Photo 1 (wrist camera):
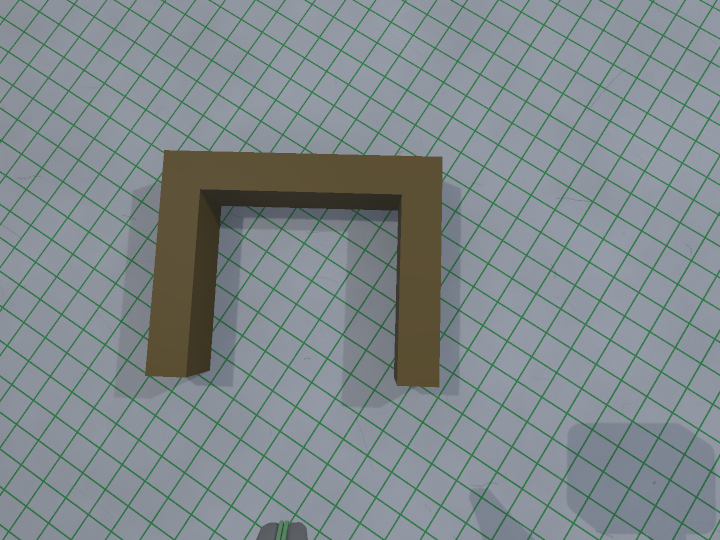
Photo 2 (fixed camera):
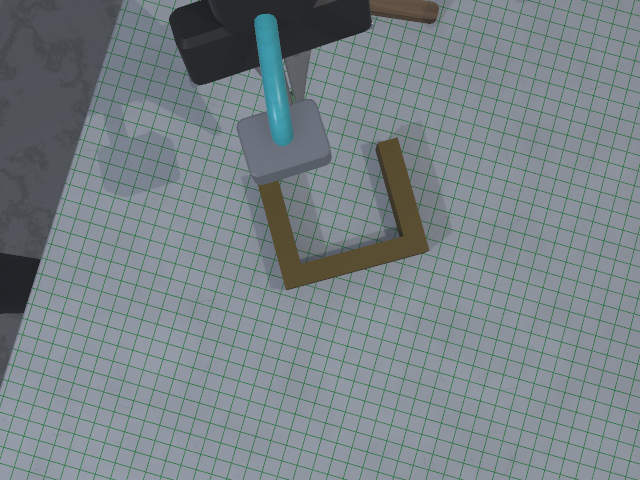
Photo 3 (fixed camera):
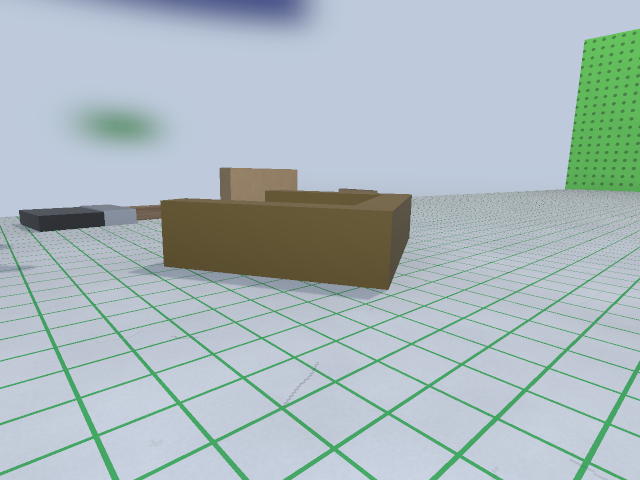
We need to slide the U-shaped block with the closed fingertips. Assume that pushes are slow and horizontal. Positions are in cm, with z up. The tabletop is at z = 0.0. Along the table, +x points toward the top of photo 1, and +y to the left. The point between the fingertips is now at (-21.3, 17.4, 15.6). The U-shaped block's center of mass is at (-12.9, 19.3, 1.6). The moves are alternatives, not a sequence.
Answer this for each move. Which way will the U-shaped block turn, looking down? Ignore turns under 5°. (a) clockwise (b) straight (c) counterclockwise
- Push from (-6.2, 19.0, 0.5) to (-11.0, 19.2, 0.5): b
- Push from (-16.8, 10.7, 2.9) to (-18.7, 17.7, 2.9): a
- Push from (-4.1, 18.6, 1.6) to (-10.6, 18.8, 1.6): b
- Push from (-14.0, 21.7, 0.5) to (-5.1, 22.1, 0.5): a
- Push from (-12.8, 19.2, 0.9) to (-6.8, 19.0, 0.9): b
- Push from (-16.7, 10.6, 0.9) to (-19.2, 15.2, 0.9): a
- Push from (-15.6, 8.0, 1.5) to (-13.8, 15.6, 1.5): b
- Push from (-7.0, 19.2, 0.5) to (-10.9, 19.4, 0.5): b
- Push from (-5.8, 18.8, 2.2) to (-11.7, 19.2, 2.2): b
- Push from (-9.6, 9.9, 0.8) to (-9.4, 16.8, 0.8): c
